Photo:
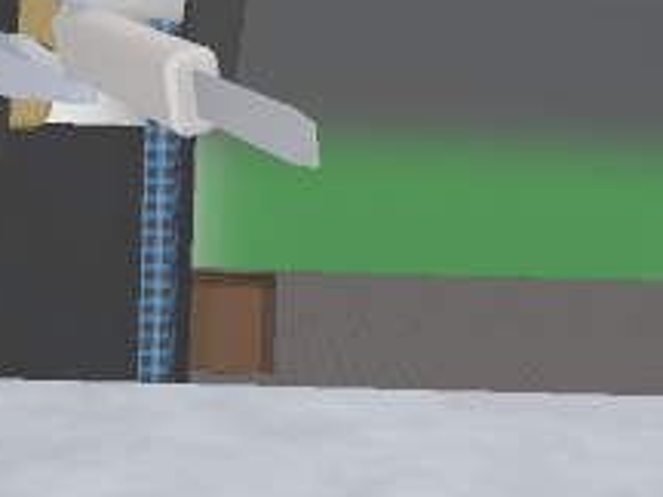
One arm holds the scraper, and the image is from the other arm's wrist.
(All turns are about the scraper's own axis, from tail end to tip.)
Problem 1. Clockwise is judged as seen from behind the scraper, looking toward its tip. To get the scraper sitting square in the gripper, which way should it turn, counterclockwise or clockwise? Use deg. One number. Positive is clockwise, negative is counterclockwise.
-15.8

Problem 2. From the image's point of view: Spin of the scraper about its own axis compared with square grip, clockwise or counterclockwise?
counterclockwise
